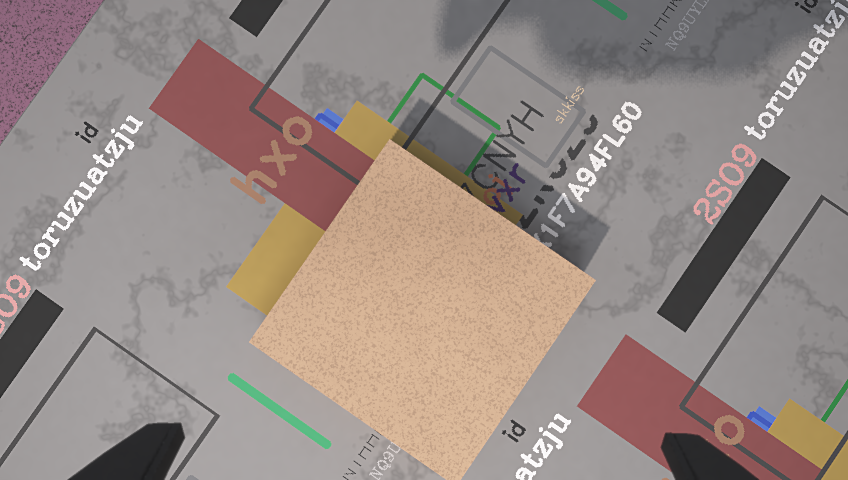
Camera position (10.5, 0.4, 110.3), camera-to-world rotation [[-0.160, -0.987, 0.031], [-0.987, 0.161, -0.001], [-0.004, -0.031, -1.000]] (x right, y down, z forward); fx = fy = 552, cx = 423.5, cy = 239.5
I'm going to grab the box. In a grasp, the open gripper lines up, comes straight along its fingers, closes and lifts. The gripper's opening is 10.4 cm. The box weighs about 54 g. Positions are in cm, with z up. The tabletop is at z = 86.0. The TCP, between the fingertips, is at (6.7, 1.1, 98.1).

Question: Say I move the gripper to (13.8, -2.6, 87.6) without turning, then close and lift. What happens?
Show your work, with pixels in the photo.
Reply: Open fingertips: (360, 164) and (612, 169)
Their height above the table: 1.6 cm
Way in: clear.
The fingers overlap it by 0.8 cm from their tips.
They meet a corner or a slope.
That's too steep for friction to hold.
Answer: It slips out as the fingers close.
